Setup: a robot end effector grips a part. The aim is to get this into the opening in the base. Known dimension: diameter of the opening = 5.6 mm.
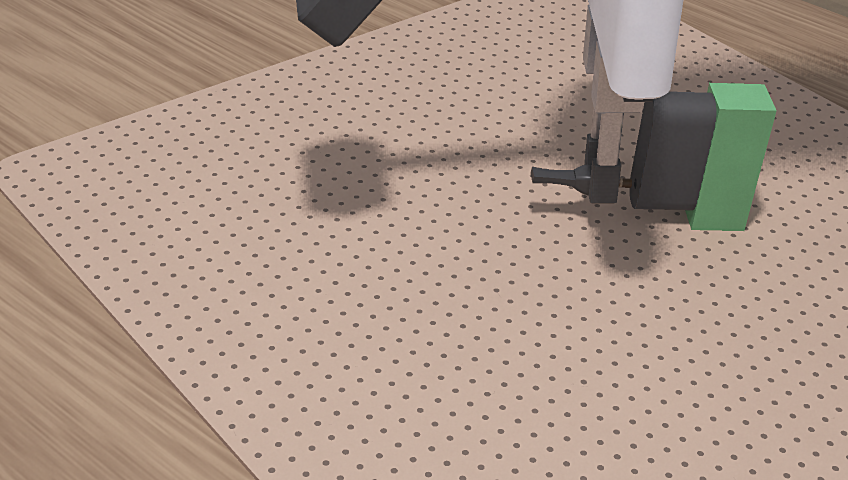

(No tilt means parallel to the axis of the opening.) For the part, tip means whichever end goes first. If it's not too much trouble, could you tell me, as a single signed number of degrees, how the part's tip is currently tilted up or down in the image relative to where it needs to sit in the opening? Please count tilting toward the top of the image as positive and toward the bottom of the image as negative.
-3°

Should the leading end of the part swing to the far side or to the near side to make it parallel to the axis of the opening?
Near side

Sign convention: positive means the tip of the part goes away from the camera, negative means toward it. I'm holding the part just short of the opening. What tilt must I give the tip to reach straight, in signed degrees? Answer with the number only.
-4

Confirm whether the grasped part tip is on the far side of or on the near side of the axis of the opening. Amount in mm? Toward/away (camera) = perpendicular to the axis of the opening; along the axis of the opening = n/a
Hard to tell from this view: probably between 8 mm to the near side and 3 mm to the far side. I'd look again from closer, or from another side.
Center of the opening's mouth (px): [635, 183]
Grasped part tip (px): [630, 183]
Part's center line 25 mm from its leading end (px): [584, 179]
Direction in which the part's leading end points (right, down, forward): [0.99, 0.08, 0.13]
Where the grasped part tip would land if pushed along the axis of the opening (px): [635, 183]
